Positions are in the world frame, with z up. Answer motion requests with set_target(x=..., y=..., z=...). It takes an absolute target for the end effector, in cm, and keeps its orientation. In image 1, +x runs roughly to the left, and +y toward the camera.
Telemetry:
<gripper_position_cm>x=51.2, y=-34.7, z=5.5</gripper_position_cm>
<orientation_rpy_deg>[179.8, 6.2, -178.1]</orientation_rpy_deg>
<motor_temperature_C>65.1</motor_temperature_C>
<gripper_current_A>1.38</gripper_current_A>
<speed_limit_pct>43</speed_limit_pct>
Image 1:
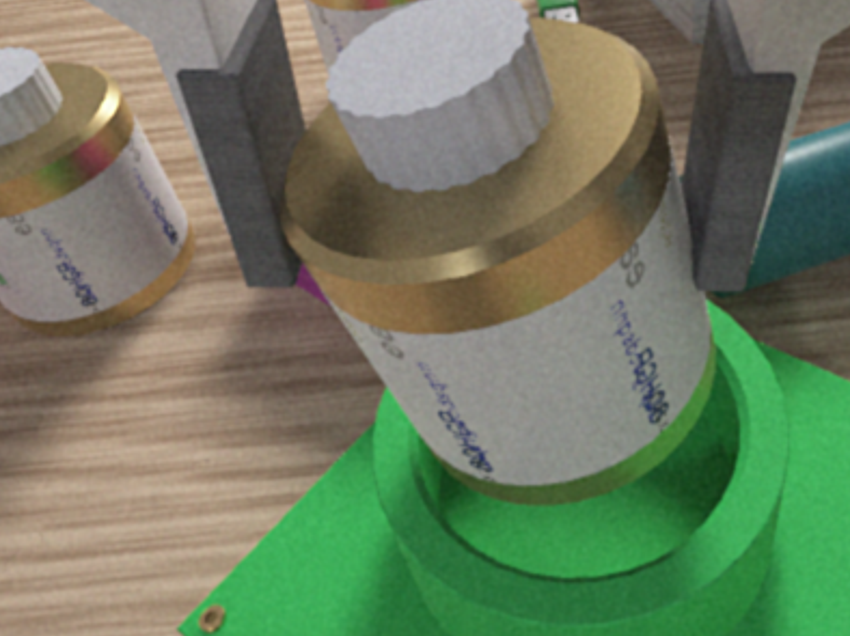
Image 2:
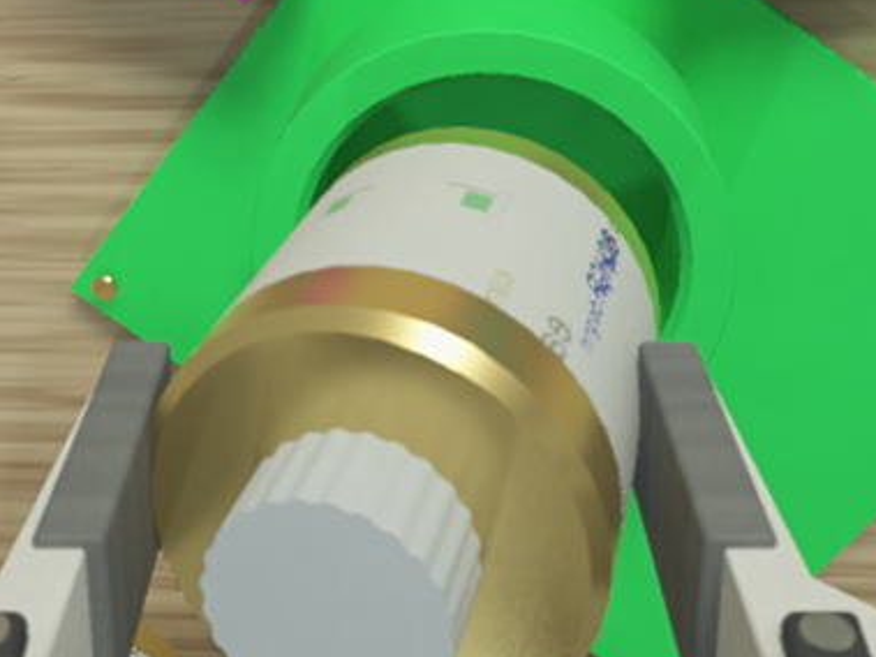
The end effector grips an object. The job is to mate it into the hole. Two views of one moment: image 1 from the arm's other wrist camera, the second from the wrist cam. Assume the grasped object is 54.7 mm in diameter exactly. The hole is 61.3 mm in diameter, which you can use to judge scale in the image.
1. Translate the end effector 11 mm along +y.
set_target(x=51.2, y=-33.6, z=5.5)
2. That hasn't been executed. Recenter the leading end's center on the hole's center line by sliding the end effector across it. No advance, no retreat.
set_target(x=51.1, y=-34.6, z=5.5)
